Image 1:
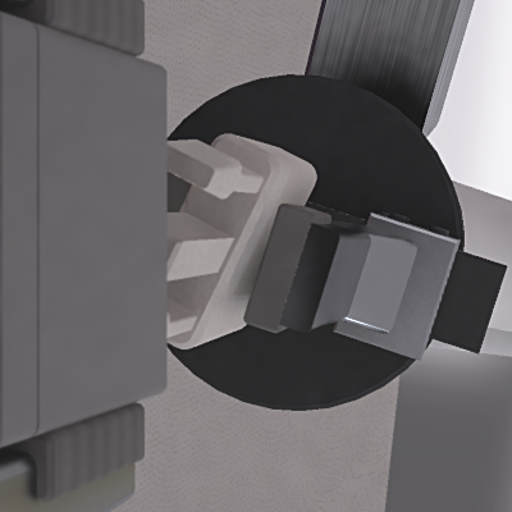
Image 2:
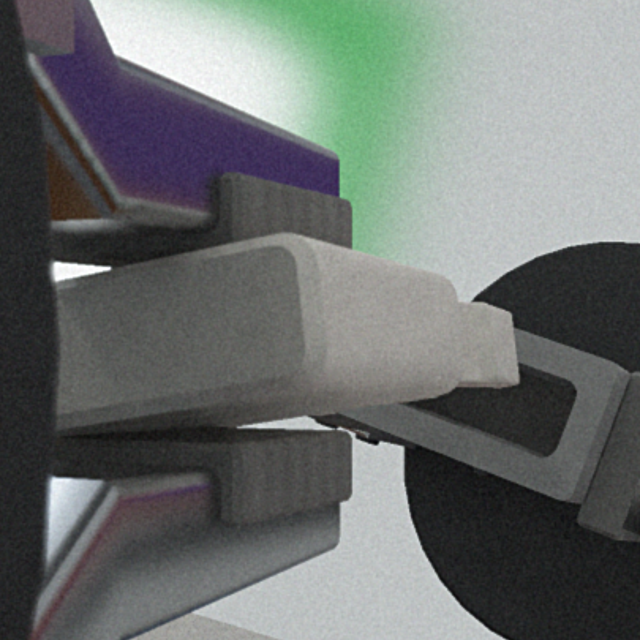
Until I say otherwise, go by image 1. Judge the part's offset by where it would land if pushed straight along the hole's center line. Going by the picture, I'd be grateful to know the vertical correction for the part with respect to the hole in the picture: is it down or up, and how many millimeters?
Up, 2.1 mm
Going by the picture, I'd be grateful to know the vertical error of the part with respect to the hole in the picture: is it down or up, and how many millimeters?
Down, 2.1 mm
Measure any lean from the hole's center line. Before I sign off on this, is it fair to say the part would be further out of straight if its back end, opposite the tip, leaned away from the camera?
Yes
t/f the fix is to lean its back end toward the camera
true
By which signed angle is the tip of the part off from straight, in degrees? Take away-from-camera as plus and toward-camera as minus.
-8°
